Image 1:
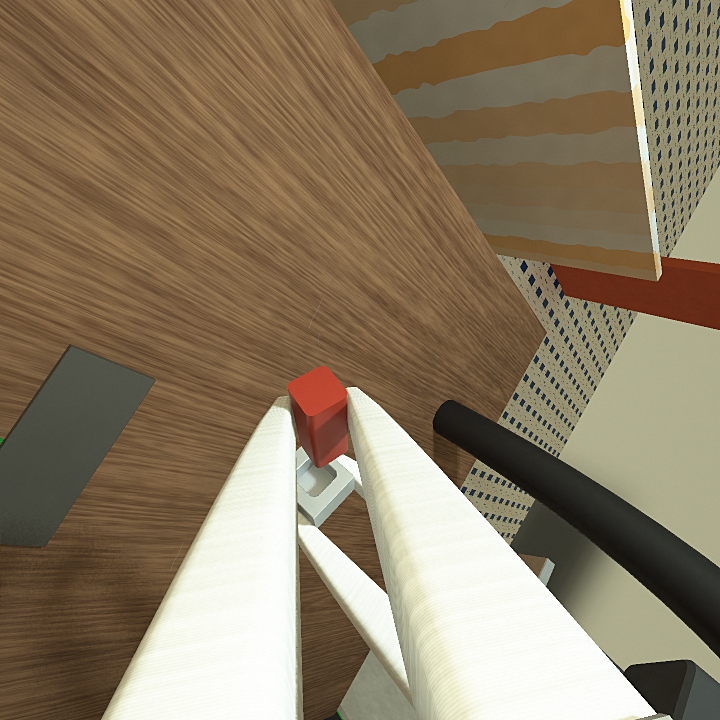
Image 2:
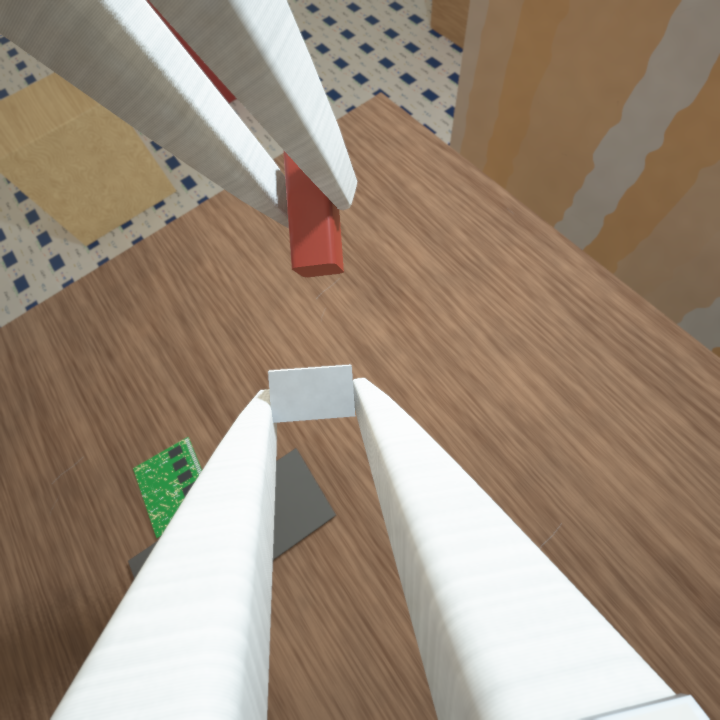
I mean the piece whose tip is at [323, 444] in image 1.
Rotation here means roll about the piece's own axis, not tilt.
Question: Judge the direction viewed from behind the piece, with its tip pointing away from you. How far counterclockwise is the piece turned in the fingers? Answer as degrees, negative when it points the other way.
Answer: 25.3
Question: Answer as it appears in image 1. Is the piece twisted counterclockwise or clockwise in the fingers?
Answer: Counterclockwise
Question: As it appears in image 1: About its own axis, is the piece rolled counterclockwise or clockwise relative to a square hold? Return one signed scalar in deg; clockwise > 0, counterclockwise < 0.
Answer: -25.3
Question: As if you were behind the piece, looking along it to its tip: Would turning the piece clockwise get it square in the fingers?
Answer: Yes
